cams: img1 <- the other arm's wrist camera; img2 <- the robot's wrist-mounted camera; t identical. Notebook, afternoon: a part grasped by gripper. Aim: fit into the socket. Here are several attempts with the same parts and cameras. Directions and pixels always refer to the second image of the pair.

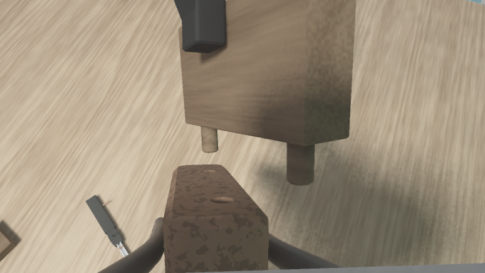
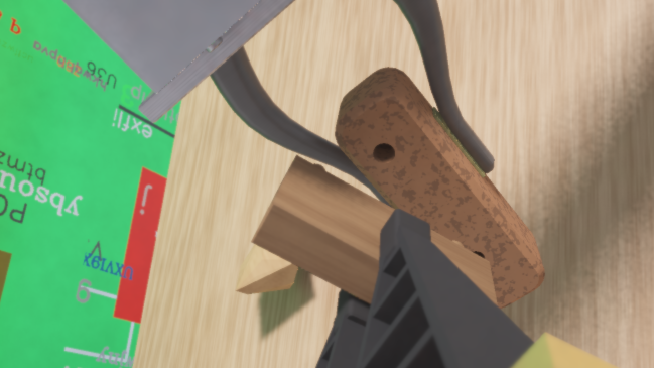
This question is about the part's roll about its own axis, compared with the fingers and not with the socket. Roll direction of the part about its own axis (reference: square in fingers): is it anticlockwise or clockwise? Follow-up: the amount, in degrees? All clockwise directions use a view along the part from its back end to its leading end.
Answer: 0 degrees
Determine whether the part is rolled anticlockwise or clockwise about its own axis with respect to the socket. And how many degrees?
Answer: Anticlockwise, 22 degrees
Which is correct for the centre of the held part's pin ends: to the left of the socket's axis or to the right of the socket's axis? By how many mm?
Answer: Left, 12.6 mm
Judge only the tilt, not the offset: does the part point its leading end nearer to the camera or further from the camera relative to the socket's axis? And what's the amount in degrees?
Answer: Further, 6 degrees
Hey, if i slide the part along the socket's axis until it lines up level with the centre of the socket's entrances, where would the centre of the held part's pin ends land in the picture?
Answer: [387, 198]
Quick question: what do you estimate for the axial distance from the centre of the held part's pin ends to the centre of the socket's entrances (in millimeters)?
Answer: 7.3 mm

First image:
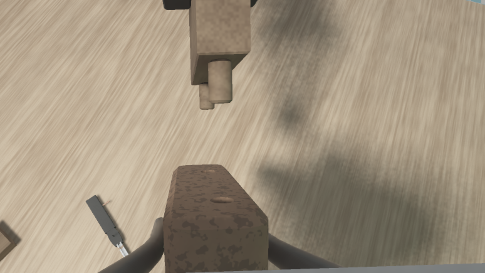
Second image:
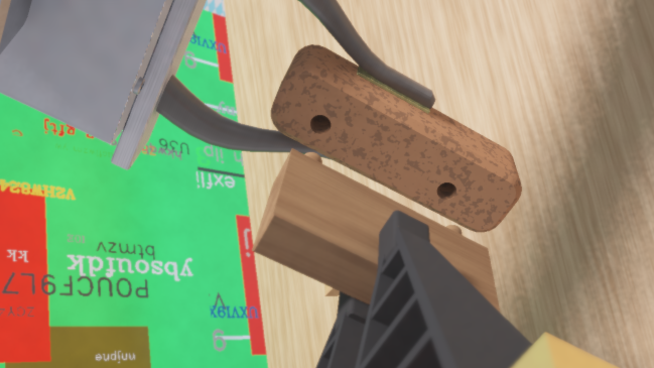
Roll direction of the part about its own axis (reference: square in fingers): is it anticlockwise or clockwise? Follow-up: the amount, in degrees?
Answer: 0 degrees
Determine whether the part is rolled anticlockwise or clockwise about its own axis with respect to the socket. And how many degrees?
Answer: 0 degrees
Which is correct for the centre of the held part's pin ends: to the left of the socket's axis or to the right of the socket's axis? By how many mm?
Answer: 0.0 mm
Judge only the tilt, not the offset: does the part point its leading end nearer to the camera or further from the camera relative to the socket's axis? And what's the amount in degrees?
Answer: 0 degrees
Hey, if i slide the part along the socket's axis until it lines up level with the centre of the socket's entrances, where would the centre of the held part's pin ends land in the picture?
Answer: [385, 158]
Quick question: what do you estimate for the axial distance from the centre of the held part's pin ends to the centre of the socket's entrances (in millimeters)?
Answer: 23.7 mm
